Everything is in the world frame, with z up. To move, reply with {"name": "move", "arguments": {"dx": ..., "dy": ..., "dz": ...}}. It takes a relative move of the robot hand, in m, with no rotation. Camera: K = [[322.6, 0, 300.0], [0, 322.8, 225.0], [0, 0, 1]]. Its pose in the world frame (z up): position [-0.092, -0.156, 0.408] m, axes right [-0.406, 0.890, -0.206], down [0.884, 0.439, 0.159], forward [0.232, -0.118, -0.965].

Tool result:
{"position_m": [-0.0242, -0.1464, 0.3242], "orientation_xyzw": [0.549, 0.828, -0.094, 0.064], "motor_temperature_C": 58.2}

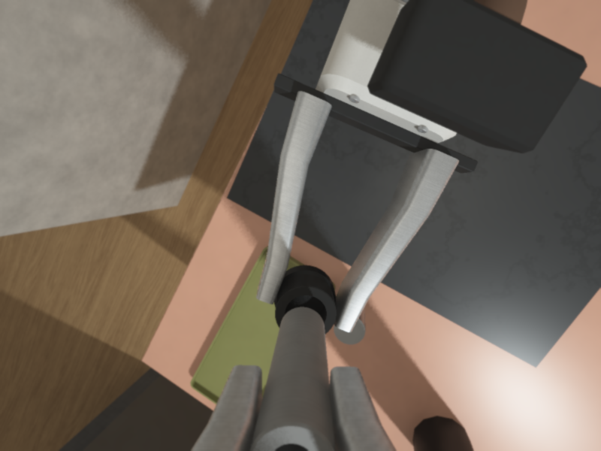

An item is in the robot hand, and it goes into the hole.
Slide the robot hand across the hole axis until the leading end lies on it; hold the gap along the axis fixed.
{"name": "move", "arguments": {"dx": -0.0010, "dy": 0.0015, "dz": -0.0004}}

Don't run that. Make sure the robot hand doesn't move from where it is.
{"name": "move", "arguments": {"dx": 0.0000, "dy": 0.0000, "dz": 0.0000}}

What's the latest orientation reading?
[0.549, 0.828, -0.094, 0.064]
